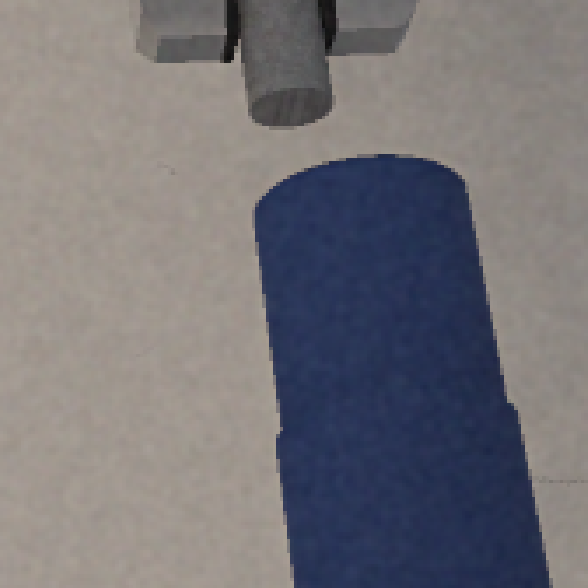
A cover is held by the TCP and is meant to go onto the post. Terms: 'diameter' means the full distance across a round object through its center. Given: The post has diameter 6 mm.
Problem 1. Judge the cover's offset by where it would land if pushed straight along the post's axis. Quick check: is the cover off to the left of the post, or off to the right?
It's off to the right.

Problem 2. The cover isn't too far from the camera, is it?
Yes, it is.
